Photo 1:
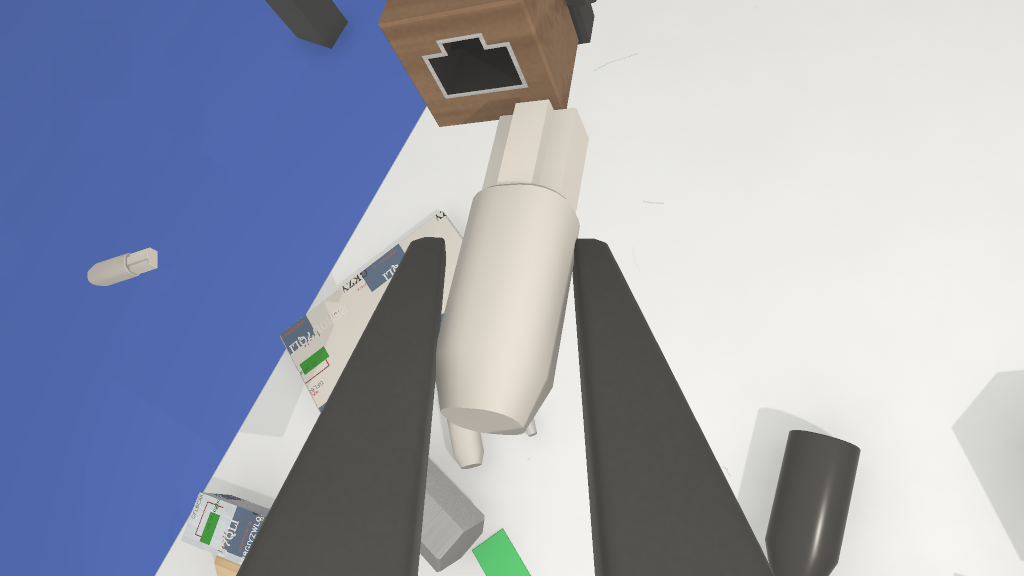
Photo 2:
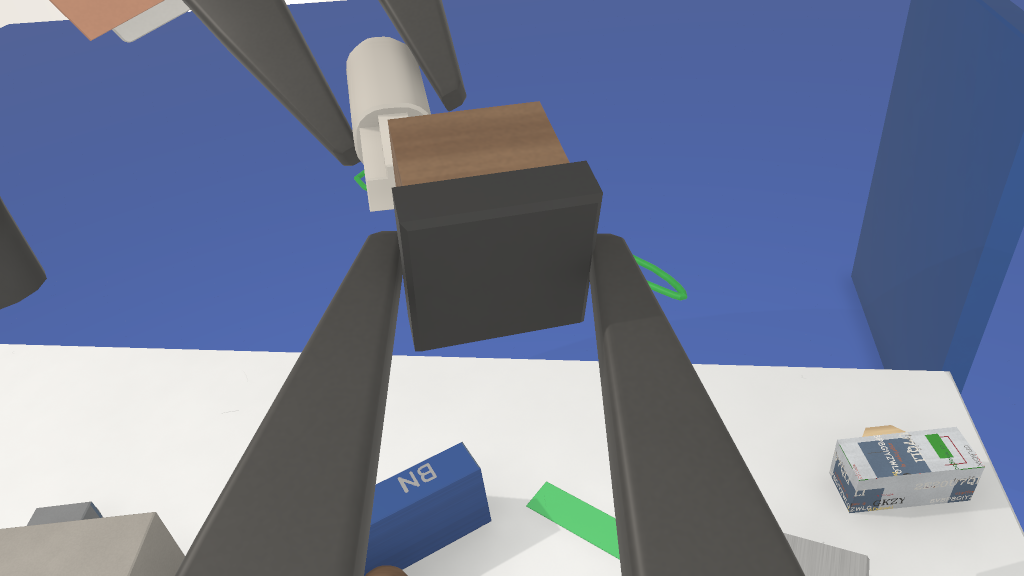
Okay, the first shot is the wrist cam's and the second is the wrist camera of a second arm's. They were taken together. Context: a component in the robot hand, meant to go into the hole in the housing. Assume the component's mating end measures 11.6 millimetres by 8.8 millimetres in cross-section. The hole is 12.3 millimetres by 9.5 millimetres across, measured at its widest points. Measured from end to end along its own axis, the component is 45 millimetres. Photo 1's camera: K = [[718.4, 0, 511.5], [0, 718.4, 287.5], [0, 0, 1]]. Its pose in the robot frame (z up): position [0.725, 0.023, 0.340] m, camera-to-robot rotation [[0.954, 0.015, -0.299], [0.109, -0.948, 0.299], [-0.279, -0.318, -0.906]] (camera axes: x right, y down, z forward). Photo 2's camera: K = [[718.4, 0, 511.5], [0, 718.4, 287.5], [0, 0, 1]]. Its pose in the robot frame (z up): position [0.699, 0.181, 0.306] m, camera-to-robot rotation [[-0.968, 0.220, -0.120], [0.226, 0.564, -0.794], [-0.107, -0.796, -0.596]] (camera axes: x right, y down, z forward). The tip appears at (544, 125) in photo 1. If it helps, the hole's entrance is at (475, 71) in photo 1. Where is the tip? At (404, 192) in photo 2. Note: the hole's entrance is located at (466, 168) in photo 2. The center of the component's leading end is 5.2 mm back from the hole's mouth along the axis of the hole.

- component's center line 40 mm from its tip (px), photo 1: (490, 384)
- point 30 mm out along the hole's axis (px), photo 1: (430, 242)
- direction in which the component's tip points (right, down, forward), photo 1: [0.18, -0.88, 0.44]
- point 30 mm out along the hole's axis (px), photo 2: (432, 65)
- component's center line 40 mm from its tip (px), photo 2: (382, 70)
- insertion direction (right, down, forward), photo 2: [0.24, 0.72, -0.65]
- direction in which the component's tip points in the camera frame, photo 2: [0.21, 0.70, -0.69]
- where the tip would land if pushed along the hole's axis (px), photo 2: (409, 213)
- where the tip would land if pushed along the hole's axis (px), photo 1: (549, 99)
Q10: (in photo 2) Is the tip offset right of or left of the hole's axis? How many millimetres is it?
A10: left, 10.2 mm
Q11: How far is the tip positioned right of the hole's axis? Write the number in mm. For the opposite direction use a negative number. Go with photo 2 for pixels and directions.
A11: -10.2
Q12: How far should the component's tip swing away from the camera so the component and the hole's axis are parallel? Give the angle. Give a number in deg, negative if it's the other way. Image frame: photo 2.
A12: 2
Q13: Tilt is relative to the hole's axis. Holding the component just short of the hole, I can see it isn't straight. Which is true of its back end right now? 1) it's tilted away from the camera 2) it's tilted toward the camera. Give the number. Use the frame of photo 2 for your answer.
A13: 1
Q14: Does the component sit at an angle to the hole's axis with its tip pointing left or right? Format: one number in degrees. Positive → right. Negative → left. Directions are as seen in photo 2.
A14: -2
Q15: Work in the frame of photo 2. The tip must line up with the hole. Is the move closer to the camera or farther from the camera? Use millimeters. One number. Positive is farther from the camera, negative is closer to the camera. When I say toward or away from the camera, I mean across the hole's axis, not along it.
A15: -5.7
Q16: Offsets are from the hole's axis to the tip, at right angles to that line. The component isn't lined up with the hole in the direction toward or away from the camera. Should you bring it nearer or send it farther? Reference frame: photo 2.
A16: Nearer
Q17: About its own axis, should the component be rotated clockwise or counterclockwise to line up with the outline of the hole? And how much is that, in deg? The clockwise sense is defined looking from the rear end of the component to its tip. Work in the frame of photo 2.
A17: clockwise, 1 degree
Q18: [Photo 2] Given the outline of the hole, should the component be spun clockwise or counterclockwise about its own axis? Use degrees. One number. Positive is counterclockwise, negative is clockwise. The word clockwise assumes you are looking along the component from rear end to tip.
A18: -1
